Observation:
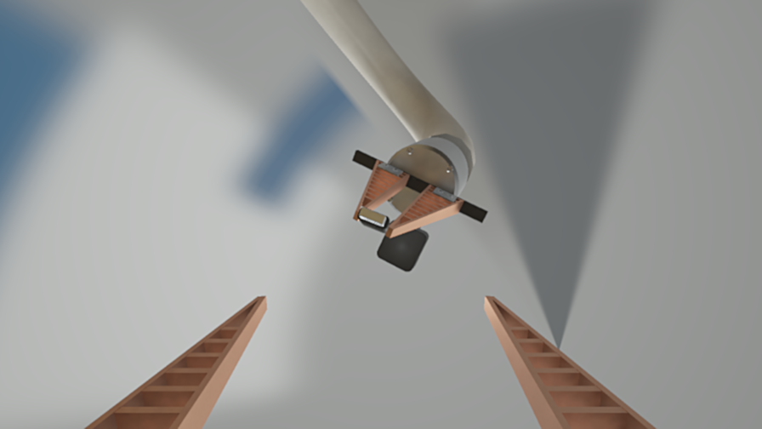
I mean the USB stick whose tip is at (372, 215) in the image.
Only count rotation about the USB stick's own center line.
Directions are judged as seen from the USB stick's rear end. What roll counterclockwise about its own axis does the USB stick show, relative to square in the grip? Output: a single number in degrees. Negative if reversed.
-6
